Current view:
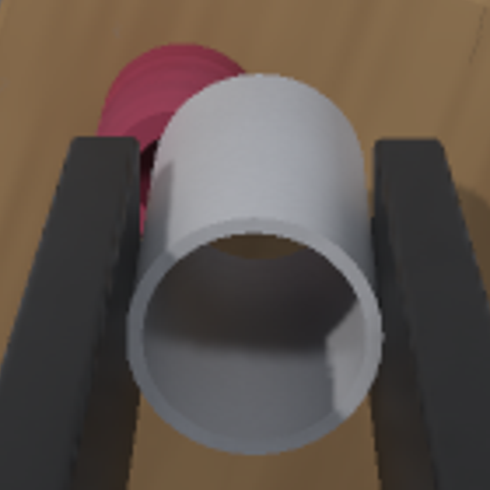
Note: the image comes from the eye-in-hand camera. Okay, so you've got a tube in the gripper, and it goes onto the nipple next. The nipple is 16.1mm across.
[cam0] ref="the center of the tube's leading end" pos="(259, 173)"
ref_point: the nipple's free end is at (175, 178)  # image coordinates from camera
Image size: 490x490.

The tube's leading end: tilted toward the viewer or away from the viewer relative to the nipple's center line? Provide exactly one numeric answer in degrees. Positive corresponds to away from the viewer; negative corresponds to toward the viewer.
-2
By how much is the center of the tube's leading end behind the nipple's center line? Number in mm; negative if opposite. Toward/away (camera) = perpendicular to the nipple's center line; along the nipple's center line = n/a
-1.6
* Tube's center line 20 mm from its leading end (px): (256, 257)
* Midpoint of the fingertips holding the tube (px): (255, 265)
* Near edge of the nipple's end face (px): (180, 111)
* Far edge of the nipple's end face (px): (171, 243)
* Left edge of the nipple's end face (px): (106, 173)
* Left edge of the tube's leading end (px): (154, 166)
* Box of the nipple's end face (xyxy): [106, 111, 244, 243]
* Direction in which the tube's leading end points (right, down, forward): [0.00, -0.26, 0.97]
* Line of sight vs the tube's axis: 20°
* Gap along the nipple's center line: 2.0 mm
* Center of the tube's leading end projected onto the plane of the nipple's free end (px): (259, 167)
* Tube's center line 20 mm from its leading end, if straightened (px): (259, 247)
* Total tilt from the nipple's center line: 2°
